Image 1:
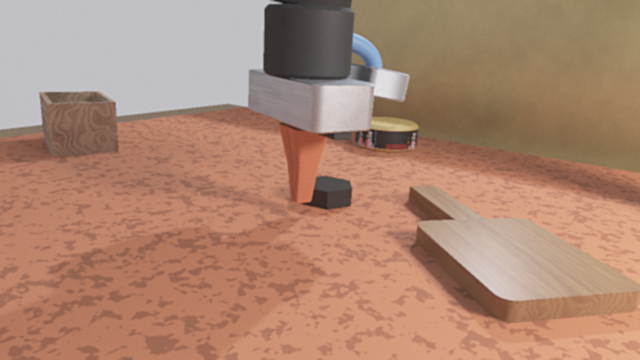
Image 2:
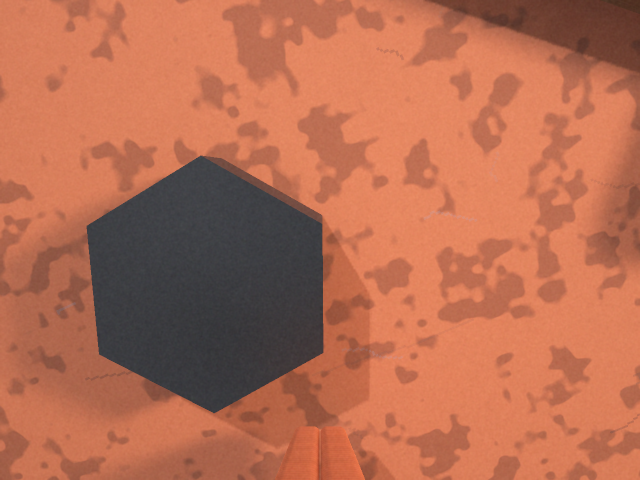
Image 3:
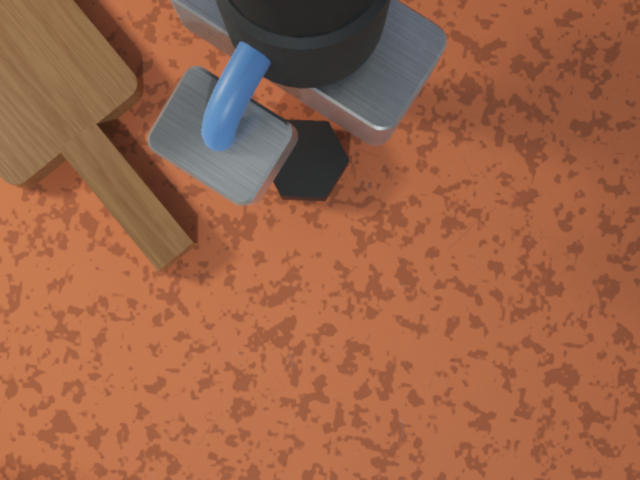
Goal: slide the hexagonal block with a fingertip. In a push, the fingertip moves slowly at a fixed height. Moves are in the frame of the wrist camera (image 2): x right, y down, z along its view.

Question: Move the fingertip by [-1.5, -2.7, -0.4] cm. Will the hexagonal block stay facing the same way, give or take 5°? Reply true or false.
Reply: true

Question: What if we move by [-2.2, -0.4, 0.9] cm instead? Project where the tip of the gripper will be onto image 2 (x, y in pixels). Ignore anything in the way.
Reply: [230, 416]
